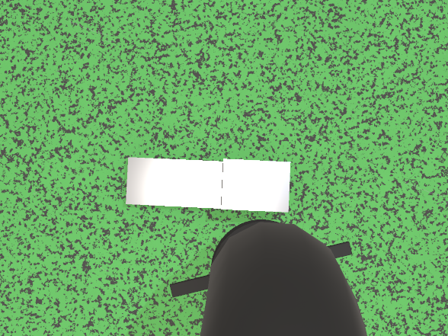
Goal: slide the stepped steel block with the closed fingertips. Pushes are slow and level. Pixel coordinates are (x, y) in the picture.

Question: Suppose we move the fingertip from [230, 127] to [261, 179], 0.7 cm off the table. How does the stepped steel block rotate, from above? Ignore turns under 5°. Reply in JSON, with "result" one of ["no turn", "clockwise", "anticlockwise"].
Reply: {"result": "clockwise"}

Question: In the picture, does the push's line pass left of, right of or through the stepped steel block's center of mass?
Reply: Right of it

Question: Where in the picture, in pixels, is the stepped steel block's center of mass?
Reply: [230, 185]
